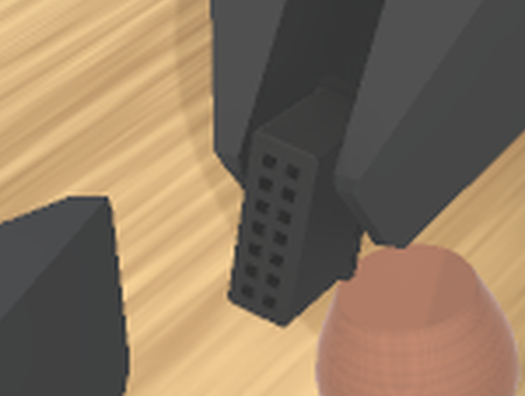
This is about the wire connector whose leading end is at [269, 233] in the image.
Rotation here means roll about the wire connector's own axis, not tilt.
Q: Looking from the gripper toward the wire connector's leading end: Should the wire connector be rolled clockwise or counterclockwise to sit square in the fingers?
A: Clockwise
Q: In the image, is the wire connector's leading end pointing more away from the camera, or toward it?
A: Toward
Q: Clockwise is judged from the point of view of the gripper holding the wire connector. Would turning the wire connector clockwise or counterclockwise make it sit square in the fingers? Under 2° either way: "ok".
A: Clockwise
